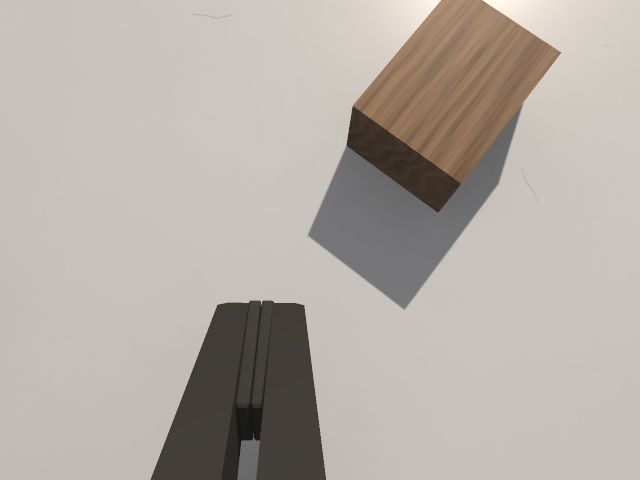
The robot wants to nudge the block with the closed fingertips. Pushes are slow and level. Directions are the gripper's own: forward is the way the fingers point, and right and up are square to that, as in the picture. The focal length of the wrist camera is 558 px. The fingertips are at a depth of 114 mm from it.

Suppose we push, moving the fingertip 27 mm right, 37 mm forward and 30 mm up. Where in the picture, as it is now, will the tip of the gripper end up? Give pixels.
[389, 104]

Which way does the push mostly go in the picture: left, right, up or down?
up

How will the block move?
It slides, and turns clockwise by about 10° (seen from above).
